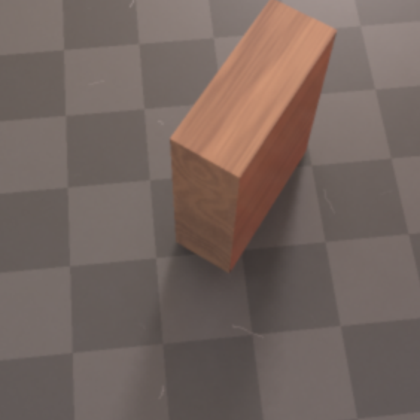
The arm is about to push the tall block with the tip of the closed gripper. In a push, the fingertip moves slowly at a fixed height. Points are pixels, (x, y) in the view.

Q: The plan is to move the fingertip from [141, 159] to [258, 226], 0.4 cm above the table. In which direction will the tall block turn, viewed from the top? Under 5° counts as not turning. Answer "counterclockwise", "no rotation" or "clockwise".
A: counterclockwise
